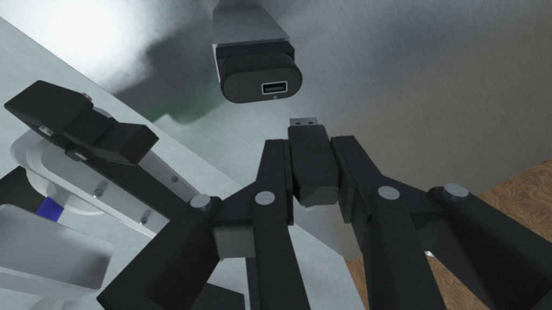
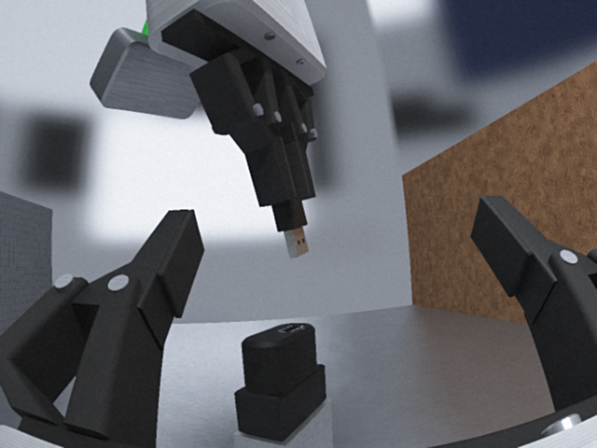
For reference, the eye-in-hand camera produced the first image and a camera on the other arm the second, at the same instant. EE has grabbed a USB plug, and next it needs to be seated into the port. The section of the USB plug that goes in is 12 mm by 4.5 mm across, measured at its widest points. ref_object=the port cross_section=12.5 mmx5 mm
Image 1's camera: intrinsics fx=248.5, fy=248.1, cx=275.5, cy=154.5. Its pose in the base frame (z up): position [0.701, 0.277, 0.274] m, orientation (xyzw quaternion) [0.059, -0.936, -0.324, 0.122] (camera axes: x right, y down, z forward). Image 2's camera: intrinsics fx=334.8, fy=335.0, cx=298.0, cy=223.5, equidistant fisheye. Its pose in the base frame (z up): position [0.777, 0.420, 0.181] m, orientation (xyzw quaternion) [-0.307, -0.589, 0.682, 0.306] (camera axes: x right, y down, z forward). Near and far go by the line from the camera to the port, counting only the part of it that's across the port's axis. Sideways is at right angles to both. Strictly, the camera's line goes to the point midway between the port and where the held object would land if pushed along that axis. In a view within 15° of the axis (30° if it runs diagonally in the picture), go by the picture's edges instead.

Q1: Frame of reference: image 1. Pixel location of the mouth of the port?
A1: (274, 87)
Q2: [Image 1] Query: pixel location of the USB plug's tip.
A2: (303, 122)
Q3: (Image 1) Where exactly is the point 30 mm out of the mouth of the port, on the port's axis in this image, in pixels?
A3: (287, 116)
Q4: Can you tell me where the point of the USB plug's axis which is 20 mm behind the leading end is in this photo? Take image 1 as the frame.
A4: (308, 145)
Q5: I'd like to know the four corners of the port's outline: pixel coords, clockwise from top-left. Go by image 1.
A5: (262, 84), (286, 81), (286, 90), (263, 93)
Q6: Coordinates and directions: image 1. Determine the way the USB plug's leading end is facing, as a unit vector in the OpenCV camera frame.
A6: [0.00, -0.54, 0.84]
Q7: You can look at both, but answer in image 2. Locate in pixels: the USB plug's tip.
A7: (299, 255)
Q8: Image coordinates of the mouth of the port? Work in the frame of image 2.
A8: (291, 328)
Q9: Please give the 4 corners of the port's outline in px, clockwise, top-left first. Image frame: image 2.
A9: (279, 331), (292, 325), (302, 326), (289, 331)
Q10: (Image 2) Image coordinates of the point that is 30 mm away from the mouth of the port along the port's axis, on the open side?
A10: (287, 259)
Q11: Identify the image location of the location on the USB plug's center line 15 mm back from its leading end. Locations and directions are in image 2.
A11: (291, 222)
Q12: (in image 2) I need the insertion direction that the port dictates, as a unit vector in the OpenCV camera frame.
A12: [0.06, 0.99, -0.12]
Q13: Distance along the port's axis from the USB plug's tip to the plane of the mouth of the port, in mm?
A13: 31.8 mm
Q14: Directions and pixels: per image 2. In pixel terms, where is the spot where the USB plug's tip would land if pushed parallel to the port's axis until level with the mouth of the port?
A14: (303, 326)
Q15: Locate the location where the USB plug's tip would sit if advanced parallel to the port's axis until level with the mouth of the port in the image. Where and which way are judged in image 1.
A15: (286, 91)
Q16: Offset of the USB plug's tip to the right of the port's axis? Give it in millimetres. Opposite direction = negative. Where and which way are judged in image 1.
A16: 5.0
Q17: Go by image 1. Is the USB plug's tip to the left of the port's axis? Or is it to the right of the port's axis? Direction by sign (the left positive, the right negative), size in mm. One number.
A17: -5.0
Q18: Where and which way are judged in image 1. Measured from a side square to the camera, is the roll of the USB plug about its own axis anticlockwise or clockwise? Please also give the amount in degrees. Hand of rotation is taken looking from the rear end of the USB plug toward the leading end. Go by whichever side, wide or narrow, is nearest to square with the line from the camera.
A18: clockwise, 11°
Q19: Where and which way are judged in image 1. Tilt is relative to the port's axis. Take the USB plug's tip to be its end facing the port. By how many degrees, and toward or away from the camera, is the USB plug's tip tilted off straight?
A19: 10 degrees, away from the camera.
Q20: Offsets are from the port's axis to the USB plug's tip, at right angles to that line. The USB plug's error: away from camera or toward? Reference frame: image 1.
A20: Away from the camera.
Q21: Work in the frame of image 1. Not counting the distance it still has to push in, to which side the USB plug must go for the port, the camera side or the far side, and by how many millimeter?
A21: To the camera side, 5.3 mm.
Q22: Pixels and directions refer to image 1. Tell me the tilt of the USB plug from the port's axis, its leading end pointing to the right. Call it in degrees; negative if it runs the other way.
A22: 7
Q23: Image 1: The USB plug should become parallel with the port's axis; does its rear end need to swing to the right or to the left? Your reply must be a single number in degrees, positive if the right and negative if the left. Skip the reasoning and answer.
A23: 7
